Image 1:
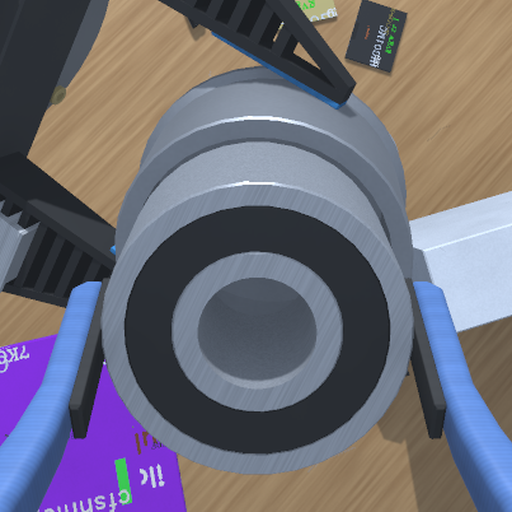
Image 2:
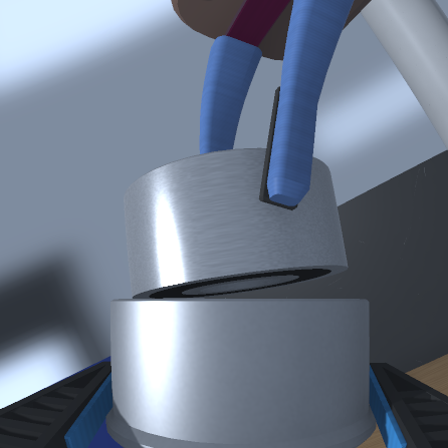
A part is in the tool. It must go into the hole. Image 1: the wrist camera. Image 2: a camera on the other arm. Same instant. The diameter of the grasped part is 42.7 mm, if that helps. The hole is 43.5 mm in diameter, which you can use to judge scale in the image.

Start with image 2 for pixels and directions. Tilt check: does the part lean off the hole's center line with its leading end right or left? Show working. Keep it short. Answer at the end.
Leading end at (240, 285)
10 mm back along its center line: (233, 236)
If it were straight, that would be at (240, 235)
The difference has a component of 6.9 px left
At about 4.97 px/mm, that's 6.9 / 4.97 = 1.4 mm
Its back end leans asin(1.4 / 10) = 8° that way, so its leading end points right
=> Right

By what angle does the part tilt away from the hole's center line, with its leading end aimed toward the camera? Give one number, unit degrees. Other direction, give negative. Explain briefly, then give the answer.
Leading end at (240, 285)
10 mm back along its center line: (233, 236)
If it were straight, that would be at (240, 235)
The difference has a component of 0.2 px away from the camera
At about 0.87 px/mm, that's 0.2 / 0.87 = 0.2 mm
Its back end leans asin(0.2 / 10) = 1° that way, so its leading end points toward the camera
=> 1

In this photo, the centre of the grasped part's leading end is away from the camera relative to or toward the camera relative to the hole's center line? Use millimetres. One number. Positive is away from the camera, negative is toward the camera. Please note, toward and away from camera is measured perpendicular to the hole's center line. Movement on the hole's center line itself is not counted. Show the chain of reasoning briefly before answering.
Image 2: leading end at (240, 285), hole at (239, 301)
Image 1: leading end at (257, 268), hole at (261, 258)
Let g be the gap along the axis, d the offset away from image 2's camera, and s the offset to the right in image 2
s ≈ 0.1 mm
In image 2 it looks 3.1 mm out along the axis: 1.0 g - 0.02 d = 3.1
In image 1 it looks -0.4 mm across the axis (right is positive): 0.97 d - 0.24 s = -0.4
Solving: g = 3.1 mm, d = -0.4 mm
=> -0.4
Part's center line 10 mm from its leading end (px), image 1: (257, 298)
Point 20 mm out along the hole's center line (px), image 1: (250, 335)
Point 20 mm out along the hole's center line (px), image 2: (240, 203)
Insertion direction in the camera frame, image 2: [0.01, 0.99, -0.12]
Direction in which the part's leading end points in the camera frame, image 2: [0.15, 0.98, -0.14]
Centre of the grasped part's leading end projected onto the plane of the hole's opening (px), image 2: (240, 301)
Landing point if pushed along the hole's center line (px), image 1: (259, 258)
